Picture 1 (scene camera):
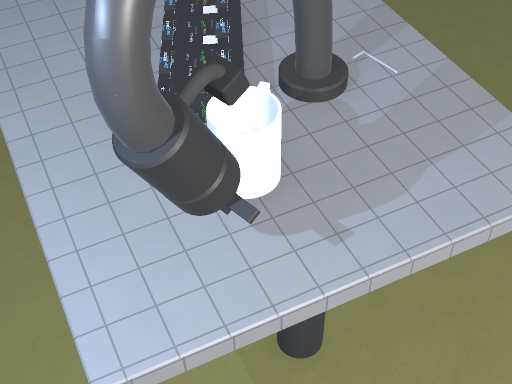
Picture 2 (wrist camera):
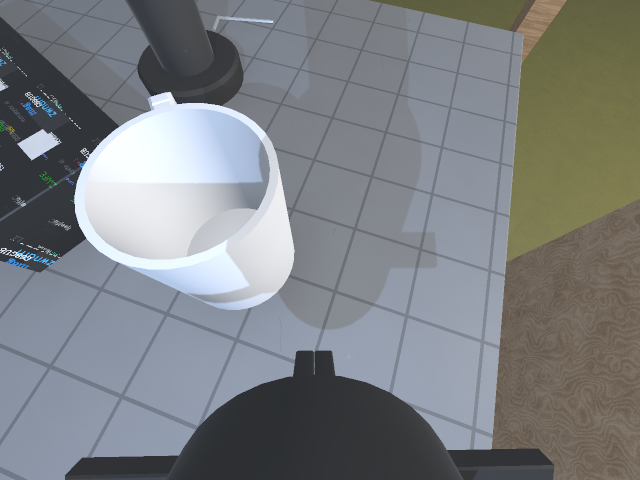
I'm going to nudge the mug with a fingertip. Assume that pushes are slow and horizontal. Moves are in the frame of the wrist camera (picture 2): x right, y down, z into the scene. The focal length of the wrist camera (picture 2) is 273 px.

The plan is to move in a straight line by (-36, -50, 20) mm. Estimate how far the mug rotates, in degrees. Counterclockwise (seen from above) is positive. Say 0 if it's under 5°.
0

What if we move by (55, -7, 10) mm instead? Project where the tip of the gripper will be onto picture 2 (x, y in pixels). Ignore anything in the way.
(428, 347)

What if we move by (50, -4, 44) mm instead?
(397, 330)

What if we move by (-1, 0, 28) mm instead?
(313, 348)

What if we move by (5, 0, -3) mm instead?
(325, 375)

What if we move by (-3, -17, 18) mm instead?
(308, 322)

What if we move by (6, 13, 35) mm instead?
(325, 365)
